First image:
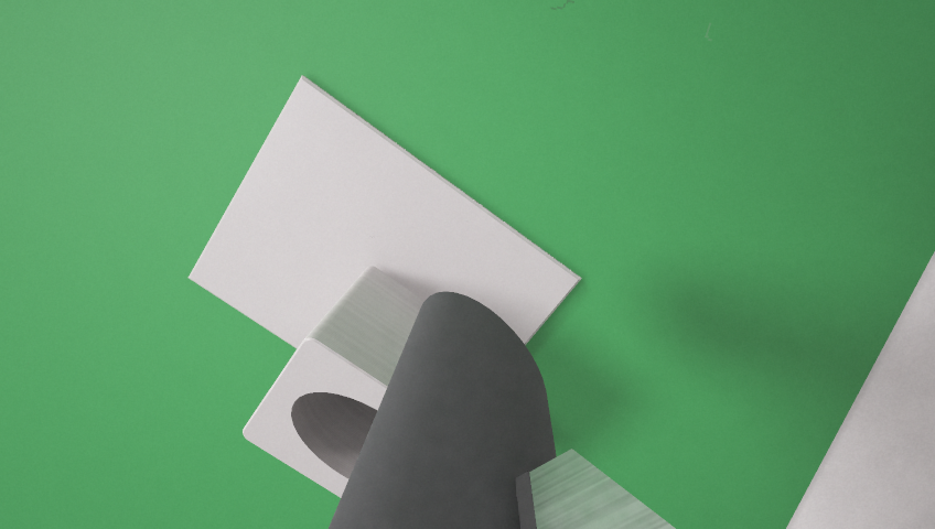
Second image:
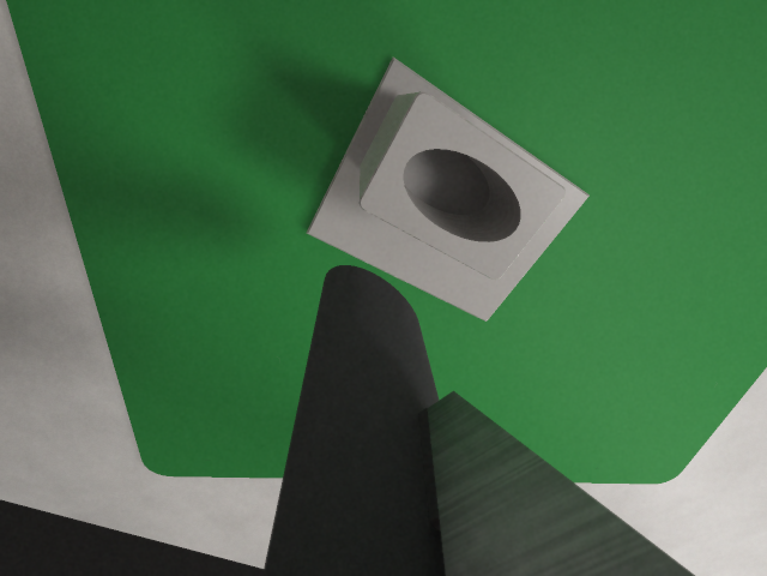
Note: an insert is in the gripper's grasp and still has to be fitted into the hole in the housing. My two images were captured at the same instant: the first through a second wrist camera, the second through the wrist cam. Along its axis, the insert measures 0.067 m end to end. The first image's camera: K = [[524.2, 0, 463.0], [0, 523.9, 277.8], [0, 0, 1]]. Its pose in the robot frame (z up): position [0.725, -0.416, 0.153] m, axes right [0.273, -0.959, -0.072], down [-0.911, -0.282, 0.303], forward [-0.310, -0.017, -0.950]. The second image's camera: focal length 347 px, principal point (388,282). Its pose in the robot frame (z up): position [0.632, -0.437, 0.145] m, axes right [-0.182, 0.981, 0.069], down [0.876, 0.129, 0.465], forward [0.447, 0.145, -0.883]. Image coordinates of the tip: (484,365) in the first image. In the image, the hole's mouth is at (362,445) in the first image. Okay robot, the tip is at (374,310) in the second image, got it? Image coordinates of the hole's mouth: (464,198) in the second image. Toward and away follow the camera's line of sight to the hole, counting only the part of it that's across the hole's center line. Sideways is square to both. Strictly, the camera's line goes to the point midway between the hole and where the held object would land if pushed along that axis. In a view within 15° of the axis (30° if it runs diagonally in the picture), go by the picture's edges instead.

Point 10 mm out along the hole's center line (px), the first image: (350,475)
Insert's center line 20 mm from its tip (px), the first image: (479,426)
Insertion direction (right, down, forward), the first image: [0.07, -0.30, 0.95]
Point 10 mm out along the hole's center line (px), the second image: (475,209)
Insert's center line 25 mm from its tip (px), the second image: (378,375)
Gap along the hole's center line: 8.9 mm
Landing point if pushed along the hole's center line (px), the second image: (373,294)
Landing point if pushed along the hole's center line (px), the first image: (485,345)

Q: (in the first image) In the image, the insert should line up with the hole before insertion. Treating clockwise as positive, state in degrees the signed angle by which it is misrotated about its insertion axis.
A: +18°

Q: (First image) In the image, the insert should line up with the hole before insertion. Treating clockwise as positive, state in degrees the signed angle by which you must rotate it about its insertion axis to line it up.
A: -18°

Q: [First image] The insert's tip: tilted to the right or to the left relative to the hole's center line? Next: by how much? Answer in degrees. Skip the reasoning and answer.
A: 0°

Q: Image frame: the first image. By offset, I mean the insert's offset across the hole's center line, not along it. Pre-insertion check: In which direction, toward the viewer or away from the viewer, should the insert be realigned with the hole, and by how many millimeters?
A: Away from the viewer, 31.3 mm

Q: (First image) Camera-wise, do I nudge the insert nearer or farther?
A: farther

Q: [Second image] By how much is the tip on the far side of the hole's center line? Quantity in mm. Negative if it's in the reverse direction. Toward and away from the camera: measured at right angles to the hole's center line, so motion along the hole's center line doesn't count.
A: 17.2

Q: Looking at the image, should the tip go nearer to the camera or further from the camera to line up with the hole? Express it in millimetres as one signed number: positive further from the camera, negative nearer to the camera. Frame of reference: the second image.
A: -17.2

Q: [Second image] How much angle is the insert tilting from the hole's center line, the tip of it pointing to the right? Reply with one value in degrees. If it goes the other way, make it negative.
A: 0
